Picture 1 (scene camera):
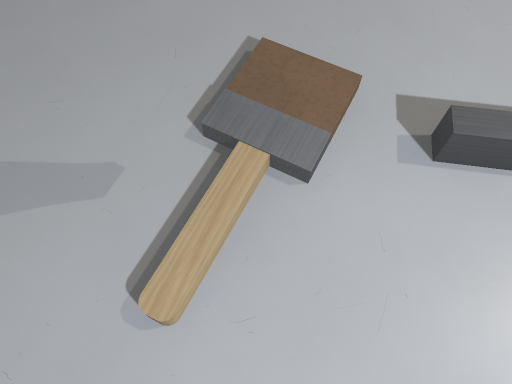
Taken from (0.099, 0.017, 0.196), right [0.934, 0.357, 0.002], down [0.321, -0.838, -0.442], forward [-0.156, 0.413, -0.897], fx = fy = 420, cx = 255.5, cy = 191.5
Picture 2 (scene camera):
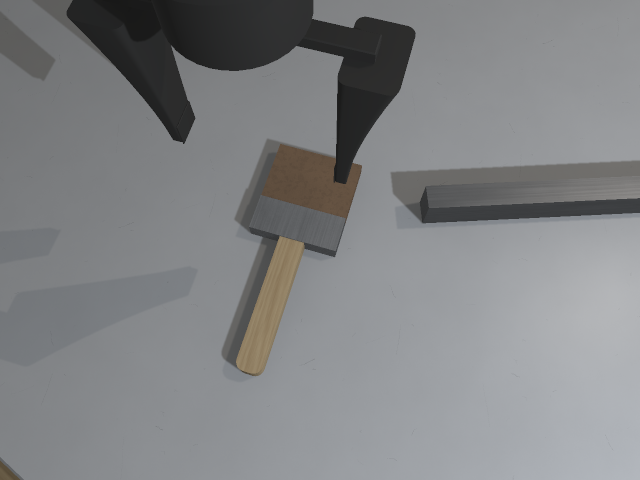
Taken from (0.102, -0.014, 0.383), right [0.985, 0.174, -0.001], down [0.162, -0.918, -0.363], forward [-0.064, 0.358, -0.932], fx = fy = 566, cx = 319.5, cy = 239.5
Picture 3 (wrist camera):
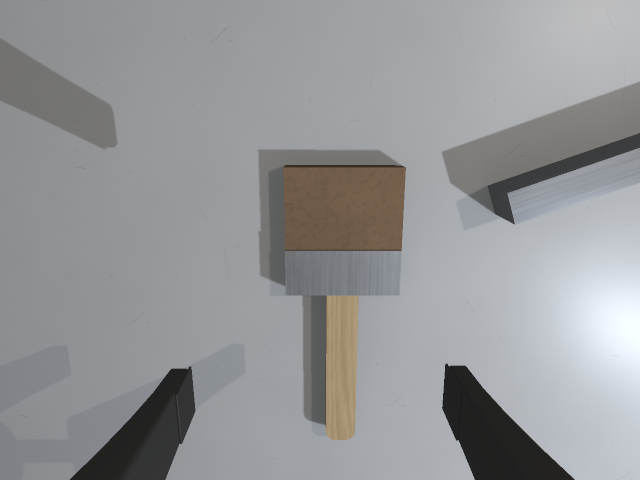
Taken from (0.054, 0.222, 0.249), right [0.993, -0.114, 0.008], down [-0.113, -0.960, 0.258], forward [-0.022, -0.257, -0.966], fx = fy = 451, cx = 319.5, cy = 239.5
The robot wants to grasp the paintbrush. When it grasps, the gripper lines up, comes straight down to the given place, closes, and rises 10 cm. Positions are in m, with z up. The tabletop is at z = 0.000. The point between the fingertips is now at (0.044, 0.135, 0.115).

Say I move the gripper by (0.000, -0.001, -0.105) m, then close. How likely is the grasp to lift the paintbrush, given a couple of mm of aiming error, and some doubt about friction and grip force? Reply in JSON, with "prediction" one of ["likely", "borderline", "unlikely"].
{"prediction": "unlikely"}
